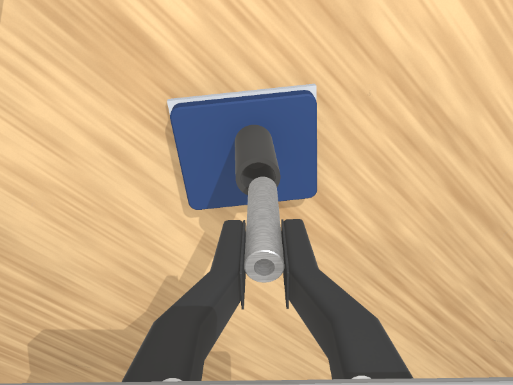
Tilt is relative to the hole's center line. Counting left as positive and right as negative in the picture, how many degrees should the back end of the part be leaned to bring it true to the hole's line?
-3°

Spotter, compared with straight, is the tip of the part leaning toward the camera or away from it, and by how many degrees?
Away from the camera, 5°

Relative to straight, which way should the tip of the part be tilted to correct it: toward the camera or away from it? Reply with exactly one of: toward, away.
toward

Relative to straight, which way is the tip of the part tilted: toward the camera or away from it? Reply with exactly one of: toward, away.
away

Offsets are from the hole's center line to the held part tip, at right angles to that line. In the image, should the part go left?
Yes

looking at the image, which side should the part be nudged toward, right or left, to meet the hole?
left

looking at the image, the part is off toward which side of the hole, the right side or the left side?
the right side

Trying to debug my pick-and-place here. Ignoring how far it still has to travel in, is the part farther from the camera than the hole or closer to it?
Farther

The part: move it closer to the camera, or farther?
Closer
